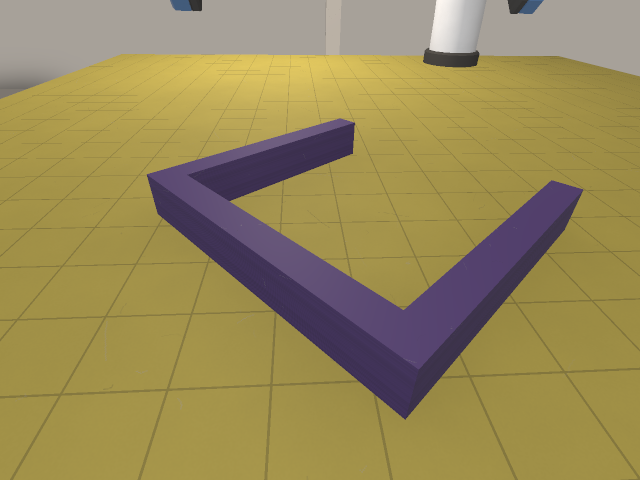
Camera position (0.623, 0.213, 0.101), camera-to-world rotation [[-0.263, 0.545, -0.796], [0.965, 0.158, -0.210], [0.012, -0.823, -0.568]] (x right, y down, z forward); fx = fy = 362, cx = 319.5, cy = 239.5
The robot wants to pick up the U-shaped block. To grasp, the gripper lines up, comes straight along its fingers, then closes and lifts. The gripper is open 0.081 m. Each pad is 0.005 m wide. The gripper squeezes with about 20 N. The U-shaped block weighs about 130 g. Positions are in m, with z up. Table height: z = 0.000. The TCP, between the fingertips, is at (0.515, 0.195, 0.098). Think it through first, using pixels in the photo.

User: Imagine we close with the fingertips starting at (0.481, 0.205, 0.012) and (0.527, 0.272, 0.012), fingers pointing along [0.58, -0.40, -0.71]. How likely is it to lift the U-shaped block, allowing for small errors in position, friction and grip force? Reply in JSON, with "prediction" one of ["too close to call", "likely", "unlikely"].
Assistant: Open fingertips: (382, 226) and (575, 333)
Their height above the table: 0.012 m
Way in: clear.
The fingers overlap it by 0.018 m from their tips.
Width at the pads: 0.015 m
Once gripped, the pads press on it head-on.
Weight: about 130 g
Center of mass: (330, 216)
The pads can hold that.
Answer: {"prediction": "likely"}
